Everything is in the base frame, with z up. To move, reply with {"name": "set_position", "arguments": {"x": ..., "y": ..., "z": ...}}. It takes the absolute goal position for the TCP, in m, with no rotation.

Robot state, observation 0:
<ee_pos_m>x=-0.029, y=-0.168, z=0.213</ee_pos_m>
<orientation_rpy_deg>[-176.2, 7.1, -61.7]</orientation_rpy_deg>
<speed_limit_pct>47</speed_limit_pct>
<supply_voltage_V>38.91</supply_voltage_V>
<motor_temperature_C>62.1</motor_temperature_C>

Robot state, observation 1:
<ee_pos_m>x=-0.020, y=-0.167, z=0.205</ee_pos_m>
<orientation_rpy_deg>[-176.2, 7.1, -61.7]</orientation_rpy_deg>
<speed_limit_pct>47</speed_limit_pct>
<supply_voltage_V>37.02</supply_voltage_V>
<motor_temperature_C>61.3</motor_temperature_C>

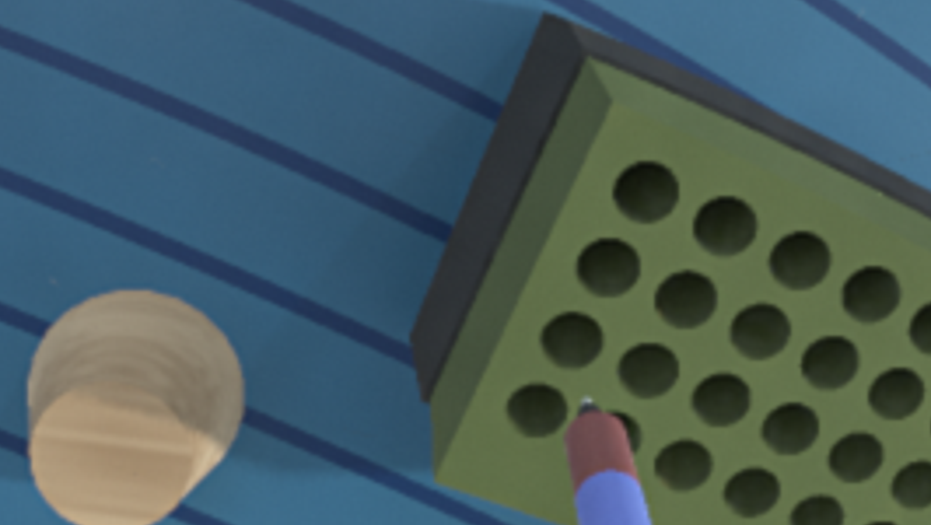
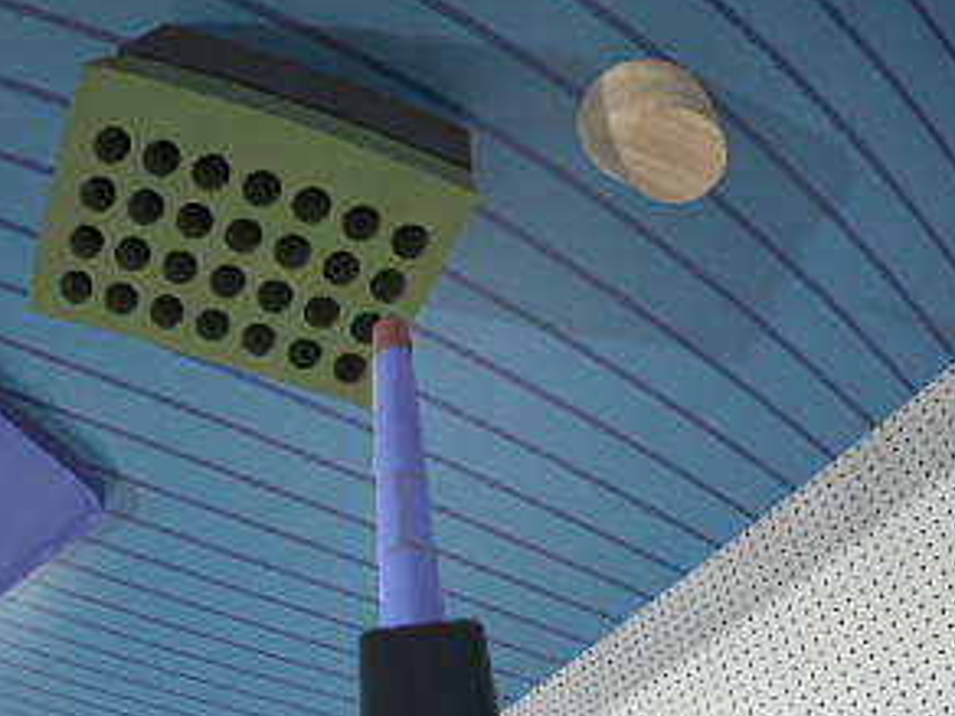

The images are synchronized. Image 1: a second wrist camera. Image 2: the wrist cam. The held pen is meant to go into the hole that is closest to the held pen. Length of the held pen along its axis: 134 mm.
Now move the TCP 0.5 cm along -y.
{"name": "set_position", "arguments": {"x": -0.020, "y": -0.172, "z": 0.205}}
